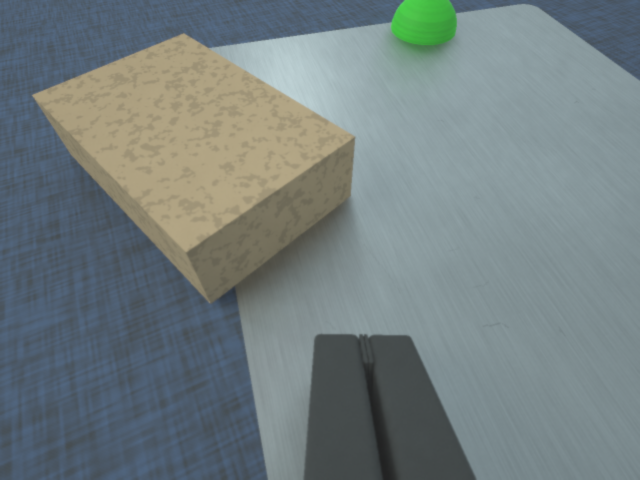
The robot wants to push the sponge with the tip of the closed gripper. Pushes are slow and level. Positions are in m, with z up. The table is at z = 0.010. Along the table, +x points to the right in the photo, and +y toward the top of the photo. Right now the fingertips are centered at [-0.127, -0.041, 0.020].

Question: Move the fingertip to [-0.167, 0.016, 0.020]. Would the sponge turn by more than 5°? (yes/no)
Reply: no

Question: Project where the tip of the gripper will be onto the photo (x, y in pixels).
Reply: [242, 215]

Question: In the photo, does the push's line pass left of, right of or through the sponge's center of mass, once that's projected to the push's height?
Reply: Through it

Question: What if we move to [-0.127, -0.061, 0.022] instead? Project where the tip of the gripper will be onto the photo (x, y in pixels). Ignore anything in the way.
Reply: [368, 455]

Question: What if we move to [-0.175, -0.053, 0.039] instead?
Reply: [155, 399]

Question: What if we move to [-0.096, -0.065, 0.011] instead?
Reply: [488, 478]

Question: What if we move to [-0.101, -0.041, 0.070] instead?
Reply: [535, 280]

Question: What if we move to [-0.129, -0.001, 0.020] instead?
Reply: [350, 254]
